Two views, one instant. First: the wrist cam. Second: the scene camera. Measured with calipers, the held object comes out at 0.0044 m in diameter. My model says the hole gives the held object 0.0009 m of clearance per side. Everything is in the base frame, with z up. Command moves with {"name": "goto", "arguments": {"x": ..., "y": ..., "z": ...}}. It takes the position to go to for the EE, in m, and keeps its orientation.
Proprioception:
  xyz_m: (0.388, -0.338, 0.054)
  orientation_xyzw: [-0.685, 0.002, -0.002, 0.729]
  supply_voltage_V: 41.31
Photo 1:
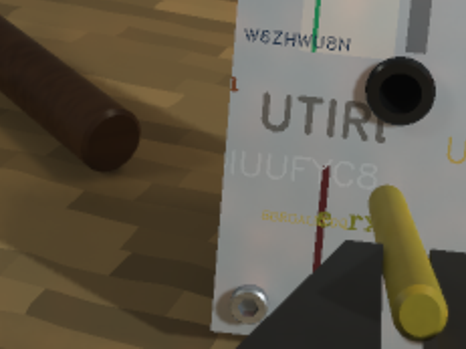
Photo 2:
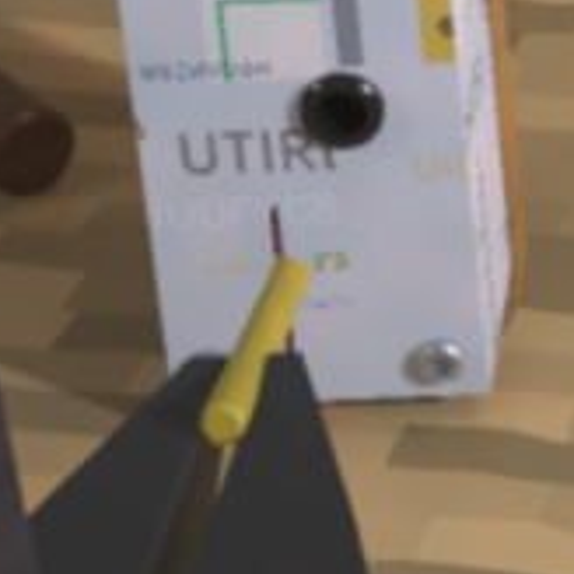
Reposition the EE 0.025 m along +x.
{"name": "goto", "arguments": {"x": 0.413, "y": -0.338, "z": 0.054}}
